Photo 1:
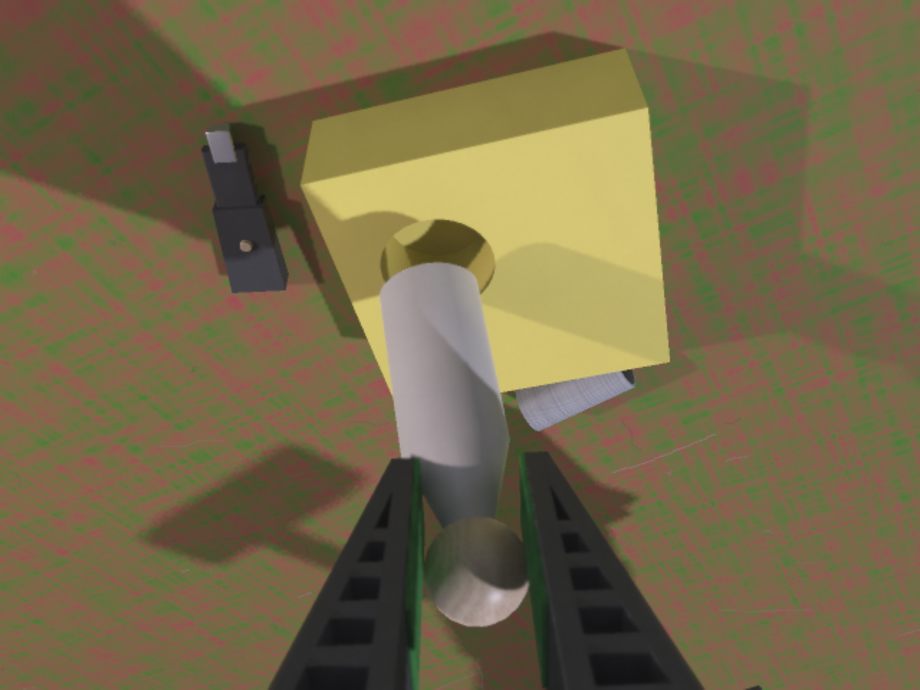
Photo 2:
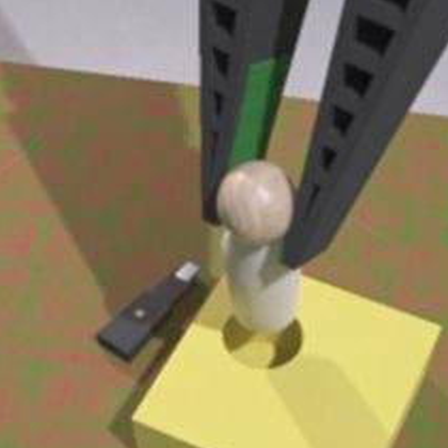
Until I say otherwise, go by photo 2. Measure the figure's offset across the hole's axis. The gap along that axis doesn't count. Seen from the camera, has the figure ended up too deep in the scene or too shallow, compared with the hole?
Too deep
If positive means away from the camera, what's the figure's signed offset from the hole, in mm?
+4 mm
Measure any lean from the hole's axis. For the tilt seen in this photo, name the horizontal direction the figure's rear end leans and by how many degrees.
Left, 3°
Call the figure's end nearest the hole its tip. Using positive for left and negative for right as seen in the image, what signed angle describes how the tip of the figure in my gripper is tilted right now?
-3°
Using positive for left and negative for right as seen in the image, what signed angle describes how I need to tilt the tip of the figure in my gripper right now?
3°
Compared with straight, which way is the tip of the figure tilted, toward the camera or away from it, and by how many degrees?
Away from the camera, 18°
